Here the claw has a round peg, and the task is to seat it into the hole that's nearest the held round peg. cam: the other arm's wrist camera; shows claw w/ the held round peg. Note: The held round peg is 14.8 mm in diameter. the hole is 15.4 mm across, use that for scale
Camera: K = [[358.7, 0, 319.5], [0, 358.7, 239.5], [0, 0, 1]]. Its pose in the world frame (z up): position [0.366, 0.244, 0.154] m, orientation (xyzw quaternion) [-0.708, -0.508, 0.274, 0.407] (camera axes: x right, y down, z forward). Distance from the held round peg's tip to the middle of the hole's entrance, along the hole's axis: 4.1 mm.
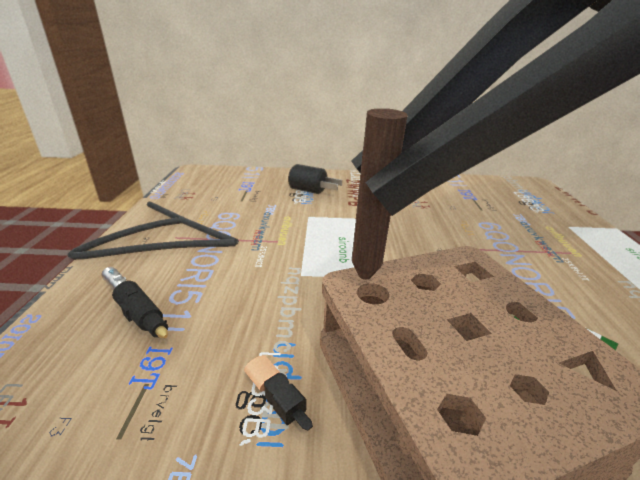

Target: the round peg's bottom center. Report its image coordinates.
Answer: (365, 275)

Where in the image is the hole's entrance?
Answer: (372, 293)

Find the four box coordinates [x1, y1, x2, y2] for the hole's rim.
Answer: [356, 283, 389, 304]

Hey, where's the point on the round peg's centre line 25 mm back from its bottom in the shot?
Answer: (371, 232)

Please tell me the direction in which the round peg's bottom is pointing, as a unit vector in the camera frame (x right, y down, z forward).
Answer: [-0.04, 0.83, 0.55]

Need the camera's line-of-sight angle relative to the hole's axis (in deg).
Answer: 51

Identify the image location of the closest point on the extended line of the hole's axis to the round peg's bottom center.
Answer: (373, 286)

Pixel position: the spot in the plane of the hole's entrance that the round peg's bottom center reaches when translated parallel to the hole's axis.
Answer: (364, 282)

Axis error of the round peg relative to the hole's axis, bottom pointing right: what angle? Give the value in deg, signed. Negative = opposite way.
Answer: -1

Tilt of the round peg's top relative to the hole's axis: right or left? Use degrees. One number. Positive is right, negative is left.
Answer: +1

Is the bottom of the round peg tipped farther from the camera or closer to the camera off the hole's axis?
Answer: Farther

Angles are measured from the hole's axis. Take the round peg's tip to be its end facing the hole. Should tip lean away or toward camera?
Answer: toward

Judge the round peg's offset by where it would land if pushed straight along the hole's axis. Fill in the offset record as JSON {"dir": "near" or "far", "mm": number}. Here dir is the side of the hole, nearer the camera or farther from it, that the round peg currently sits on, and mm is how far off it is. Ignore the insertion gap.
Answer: {"dir": "far", "mm": 8}

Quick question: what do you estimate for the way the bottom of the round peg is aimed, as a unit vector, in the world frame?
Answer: [-0.04, 0.01, -1.00]

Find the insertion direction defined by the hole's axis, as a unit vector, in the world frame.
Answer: [0.00, 0.00, -1.00]

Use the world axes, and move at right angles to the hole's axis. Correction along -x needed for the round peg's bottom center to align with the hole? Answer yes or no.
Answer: No

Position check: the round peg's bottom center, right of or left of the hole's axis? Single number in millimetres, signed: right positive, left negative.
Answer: -5
